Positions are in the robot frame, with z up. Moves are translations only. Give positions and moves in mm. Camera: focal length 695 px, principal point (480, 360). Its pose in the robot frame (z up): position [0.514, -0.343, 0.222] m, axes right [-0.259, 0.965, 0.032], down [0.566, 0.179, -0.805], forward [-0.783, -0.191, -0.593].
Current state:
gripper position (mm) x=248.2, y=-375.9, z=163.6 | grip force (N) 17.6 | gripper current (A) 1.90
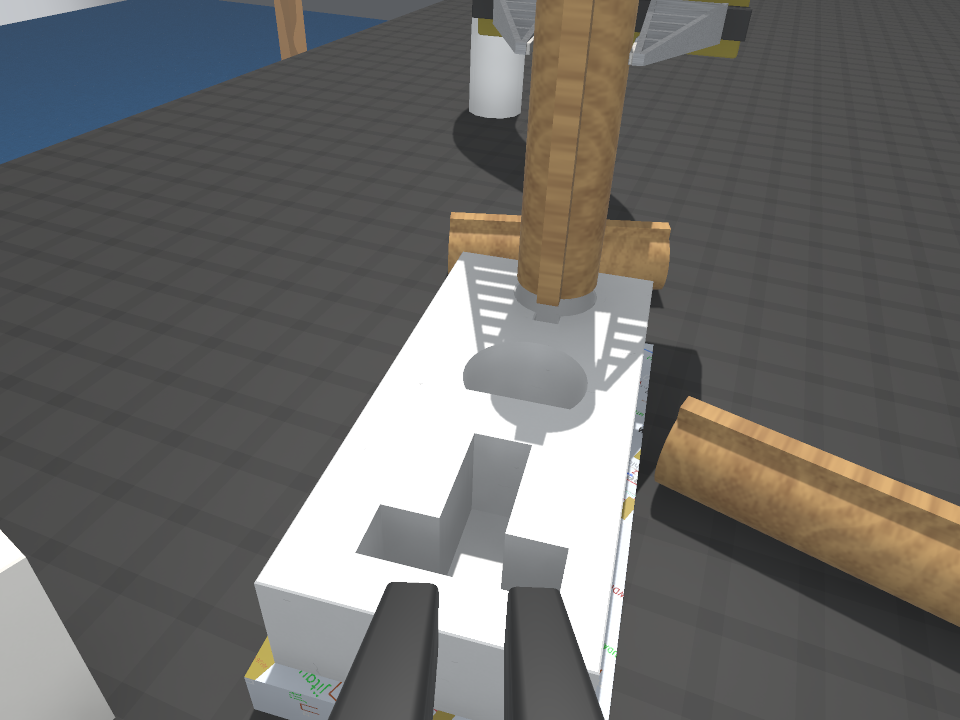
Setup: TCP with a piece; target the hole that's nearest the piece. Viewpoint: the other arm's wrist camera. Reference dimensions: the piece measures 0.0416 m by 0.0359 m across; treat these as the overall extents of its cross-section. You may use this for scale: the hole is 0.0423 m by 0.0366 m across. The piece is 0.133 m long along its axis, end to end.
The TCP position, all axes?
x=248.2, y=-375.9, z=163.6
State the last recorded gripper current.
1.90 A
